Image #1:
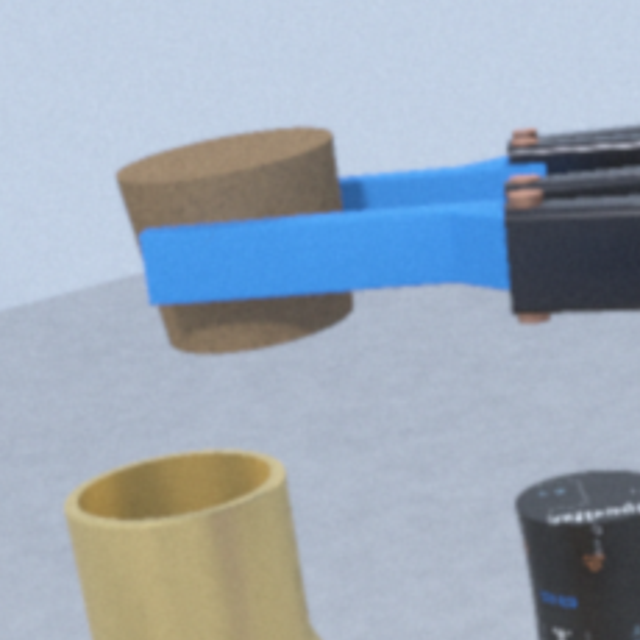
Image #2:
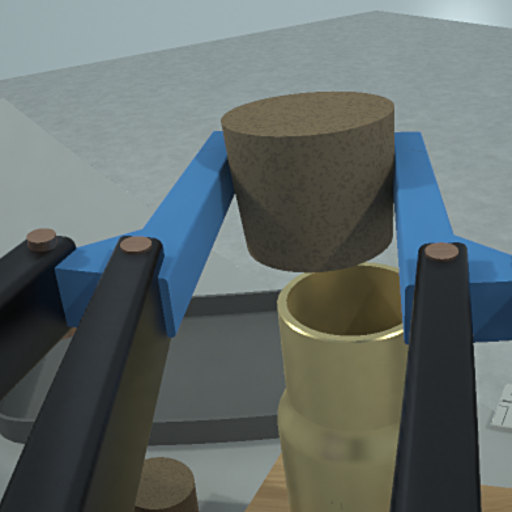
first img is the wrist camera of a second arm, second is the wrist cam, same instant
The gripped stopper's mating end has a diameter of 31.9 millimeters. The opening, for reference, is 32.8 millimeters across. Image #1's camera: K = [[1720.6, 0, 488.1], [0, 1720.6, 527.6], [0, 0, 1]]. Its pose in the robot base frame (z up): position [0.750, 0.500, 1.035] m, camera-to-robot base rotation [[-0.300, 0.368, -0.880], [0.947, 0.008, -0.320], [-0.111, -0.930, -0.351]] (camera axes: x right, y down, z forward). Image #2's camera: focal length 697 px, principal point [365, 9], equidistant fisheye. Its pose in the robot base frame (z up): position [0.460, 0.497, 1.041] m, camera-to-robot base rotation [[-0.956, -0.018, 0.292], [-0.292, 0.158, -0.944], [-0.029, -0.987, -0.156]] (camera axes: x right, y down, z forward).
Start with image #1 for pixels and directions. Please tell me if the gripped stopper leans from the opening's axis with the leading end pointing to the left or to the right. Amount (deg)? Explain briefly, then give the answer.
Leading end at [262, 323]
20 mm back along its center line: [234, 199]
If it were straight, that would be at [242, 197]
The difference has a component of 7.6 px to the left
At about 6.49 px/mm, that's 7.6 / 6.49 = 1.2 mm
Its top leans asin(1.2 / 20) = 3° that way, so its leading end points to the right
Answer: right, 3°

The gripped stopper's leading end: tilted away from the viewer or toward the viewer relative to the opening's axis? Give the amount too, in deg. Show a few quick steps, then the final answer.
If it were straight, the gripped stopper would be seen about 77° from end-on
It's seen about 75° from end-on
Its top leans 77 - 75 = 2° toward the viewer, so its leading end points away from the viewer
Answer: away, 2°

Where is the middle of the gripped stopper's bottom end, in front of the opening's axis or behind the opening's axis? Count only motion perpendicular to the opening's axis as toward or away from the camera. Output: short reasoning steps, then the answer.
Image #1: leading end at [262, 323], opening at [175, 484]
Image #2: leading end at [320, 239], opening at [353, 297]
Let g be the gap along the axis, d the offset away from image #1's camera, and s the offset to the right in image #1
s ≈ 18.4 mm
In image #1 it looks 22.9 mm out along the axis: 0.95 g + 0.3 d - 0.01 s = 22.9
In image #2 it looks -6.2 mm across the axis (right is positive): 0.99 d + 0.16 s = -6.2
Solving: g = 27.2 mm, d = -9.2 mm
Answer: in front
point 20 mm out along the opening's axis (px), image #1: [153, 370]
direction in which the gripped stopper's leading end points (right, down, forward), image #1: [0.16, 0.91, 0.39]
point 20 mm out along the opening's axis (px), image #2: [350, 226]
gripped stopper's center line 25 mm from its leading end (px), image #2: [308, 122]
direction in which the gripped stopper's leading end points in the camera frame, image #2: [0.07, 0.99, 0.11]
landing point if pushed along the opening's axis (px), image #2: [326, 345]
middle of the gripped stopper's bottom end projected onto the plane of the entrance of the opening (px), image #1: [288, 483]

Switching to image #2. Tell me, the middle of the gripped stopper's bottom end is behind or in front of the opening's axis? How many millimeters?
in front, 19.5 mm

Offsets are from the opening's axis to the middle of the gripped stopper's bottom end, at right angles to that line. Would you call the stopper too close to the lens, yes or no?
Yes
